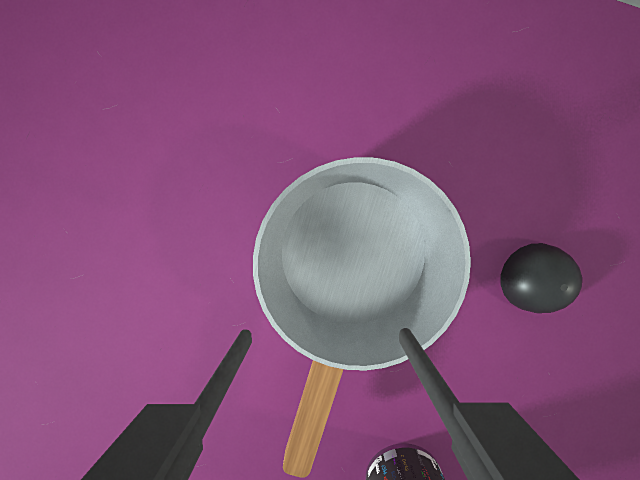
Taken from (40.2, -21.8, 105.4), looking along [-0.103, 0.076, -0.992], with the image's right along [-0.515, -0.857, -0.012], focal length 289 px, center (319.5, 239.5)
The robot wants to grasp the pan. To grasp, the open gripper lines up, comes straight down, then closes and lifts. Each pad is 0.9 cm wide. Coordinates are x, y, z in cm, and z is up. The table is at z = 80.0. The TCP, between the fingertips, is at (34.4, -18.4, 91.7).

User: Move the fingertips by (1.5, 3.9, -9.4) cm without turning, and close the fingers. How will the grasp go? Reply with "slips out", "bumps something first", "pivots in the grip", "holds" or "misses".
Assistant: pivots in the grip

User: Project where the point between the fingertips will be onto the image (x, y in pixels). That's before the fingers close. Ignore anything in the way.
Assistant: (274, 293)

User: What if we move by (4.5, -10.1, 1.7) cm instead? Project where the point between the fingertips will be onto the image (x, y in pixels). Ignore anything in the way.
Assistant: (482, 144)

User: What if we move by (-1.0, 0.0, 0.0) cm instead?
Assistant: (335, 353)
